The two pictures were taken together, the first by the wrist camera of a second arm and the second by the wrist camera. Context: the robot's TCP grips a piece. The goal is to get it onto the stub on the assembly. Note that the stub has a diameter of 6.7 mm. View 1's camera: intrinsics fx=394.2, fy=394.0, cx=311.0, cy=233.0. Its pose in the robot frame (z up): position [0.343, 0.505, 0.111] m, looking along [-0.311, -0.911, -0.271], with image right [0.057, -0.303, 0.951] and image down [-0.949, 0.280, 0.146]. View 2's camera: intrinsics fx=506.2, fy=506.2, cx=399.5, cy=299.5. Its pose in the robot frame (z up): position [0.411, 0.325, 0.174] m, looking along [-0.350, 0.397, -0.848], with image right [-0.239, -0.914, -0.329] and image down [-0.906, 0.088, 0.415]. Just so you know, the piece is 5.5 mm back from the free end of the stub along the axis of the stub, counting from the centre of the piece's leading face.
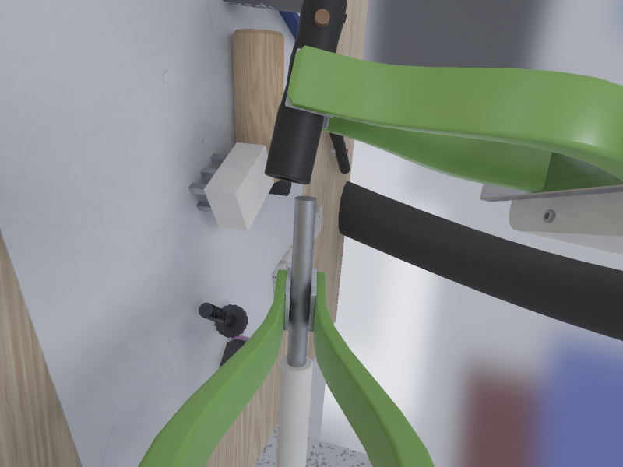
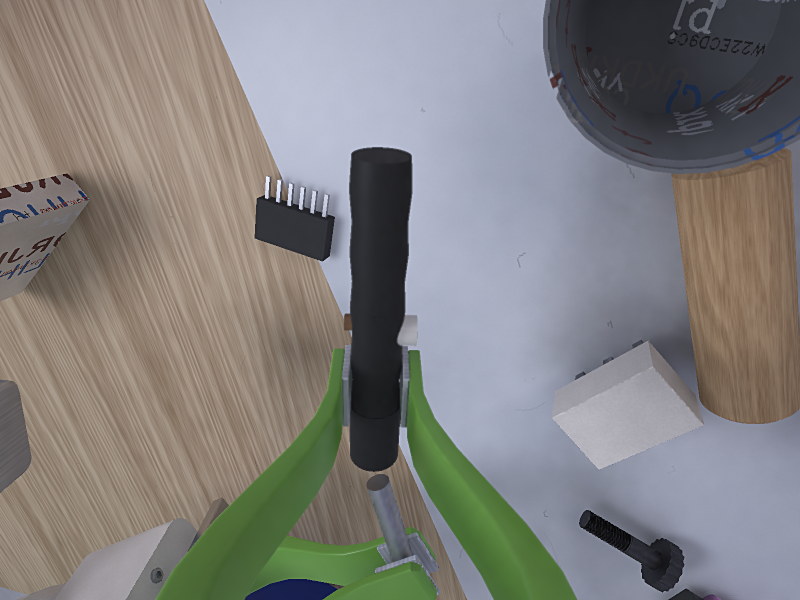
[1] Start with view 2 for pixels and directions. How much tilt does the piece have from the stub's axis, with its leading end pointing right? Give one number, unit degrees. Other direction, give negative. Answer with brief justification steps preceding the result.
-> Leading end at (374, 453)
50 mm back along its center line: (377, 306)
If it were straight, that would be at (323, 297)
The difference has a component of 46.3 px right
At about 4.05 px/mm, that's 46.3 / 4.05 = 11.4 mm
Its back end leans asin(11.4 / 50) = 13° that way, so its leading end points left
=> -13

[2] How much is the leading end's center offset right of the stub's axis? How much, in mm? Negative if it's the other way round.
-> 1.6

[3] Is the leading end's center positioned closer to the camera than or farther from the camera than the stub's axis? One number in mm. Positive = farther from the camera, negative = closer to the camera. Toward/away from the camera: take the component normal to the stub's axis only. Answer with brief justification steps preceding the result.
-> View 2: leading end at (374, 453), stub at (377, 482)
View 1: leading end at (287, 179), stub at (305, 198)
Let g be the gap along the axis, d the offset away from view 2's camera, and s the offset to the right in view 2
s ≈ 1.6 mm
In view 2 it looks 7.9 mm out along the axis: 0.78 g + 0.63 d = 7.9
In view 1 it looks -6.0 mm across the axis (right is positive): -0.96 d - 0.28 s = -6.0
Solving: g = 5.5 mm, d = 5.8 mm
=> 5.8

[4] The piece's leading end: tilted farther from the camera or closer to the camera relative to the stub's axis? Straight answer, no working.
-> Farther

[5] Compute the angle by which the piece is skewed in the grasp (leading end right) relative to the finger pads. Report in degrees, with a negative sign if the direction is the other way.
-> 0
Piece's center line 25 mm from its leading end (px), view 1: (304, 97)
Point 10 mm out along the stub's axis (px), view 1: (307, 165)
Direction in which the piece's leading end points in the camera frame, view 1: [-0.21, 0.98, 0.02]
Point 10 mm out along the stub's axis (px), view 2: (368, 454)
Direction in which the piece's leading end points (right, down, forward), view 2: [-0.04, 0.86, 0.51]
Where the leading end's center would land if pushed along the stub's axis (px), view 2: (378, 468)
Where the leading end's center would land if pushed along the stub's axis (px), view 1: (286, 197)
